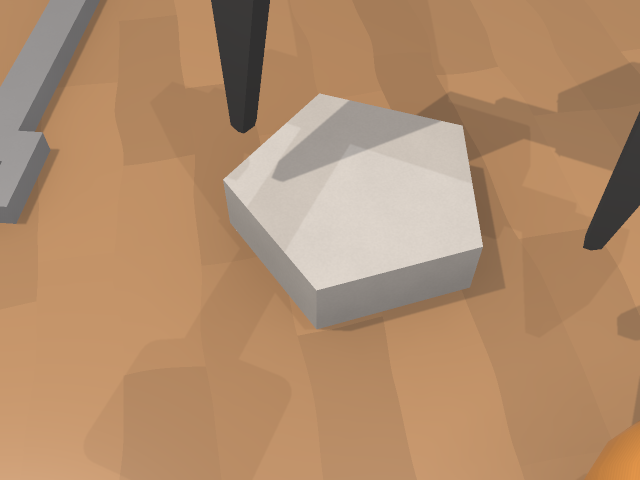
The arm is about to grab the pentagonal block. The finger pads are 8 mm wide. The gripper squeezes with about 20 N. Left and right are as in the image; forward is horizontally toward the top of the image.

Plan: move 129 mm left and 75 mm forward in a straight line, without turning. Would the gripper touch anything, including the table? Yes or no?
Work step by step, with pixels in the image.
Path of the gripper's tip: [405, 182] to [13, 19]
Height above the table: 41 mm to 41 mm
Nothing is in the way.
Answer: No
